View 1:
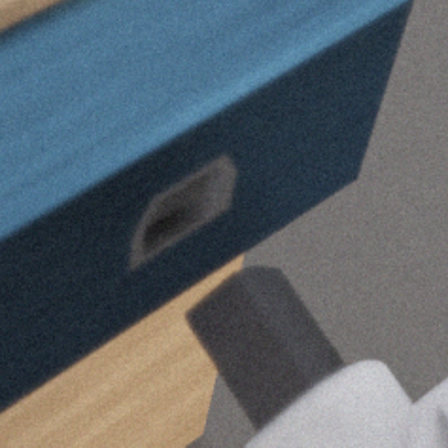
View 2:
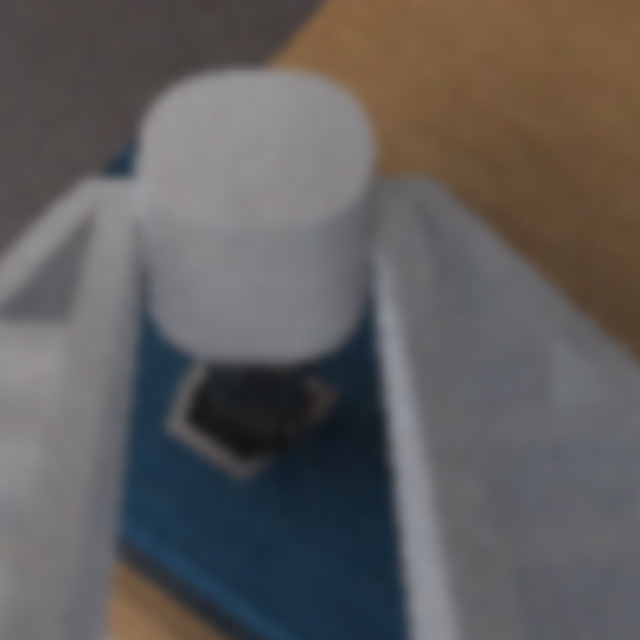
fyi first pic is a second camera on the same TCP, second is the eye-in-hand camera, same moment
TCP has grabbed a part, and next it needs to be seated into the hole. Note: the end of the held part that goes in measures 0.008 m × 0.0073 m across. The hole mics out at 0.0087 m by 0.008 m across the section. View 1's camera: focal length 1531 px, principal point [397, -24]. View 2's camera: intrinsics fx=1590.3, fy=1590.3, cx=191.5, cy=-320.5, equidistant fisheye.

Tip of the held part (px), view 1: [226, 293]
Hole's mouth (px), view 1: [184, 208]
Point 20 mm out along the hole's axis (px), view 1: [334, 383]
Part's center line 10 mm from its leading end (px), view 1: [292, 392]
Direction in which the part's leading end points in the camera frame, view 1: [-0.58, -0.73, 0.37]
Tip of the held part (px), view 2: [258, 363]
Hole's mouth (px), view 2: [244, 406]
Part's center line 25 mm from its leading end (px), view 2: [256, 188]
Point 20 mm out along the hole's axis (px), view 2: [208, 292]
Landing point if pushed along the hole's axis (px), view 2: [270, 405]
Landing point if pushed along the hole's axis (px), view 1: [168, 225]
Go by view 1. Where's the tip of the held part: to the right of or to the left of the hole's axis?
Left
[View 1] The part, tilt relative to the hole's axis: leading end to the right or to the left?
Right
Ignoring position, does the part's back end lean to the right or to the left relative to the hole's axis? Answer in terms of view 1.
Left
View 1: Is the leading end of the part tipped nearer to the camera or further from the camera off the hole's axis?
Nearer
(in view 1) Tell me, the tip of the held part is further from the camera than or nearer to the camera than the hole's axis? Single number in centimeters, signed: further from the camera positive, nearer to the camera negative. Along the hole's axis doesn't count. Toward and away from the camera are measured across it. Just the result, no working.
0.1
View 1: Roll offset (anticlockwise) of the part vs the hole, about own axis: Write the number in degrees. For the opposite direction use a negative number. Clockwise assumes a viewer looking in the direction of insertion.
39
